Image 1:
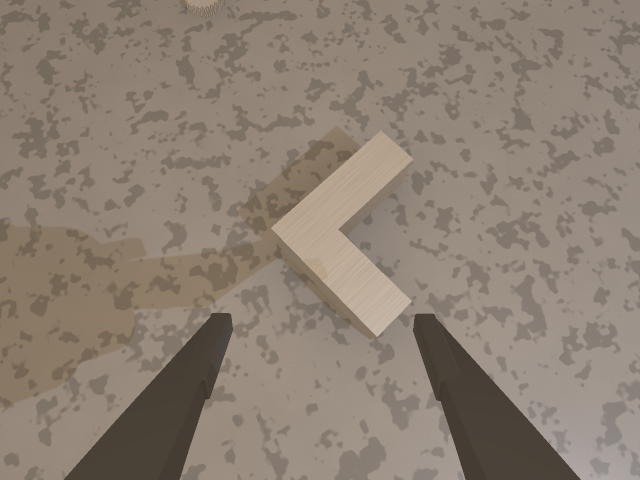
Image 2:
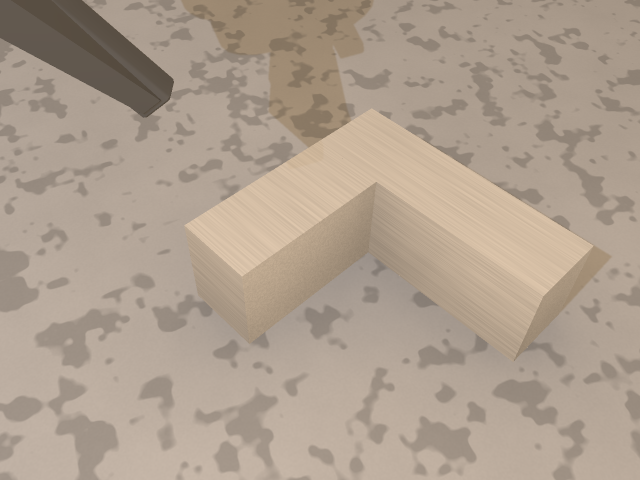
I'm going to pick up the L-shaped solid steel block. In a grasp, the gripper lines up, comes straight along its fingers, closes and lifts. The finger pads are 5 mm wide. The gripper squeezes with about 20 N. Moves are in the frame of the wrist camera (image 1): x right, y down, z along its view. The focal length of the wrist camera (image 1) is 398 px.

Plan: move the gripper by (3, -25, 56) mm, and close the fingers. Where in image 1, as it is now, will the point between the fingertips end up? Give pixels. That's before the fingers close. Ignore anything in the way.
(329, 249)

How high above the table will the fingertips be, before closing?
34 mm

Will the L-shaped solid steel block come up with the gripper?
No.

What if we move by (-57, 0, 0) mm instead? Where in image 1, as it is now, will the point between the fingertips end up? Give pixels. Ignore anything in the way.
(162, 322)

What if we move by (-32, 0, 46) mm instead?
(254, 302)

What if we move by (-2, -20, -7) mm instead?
(316, 268)

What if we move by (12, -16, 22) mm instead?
(351, 272)
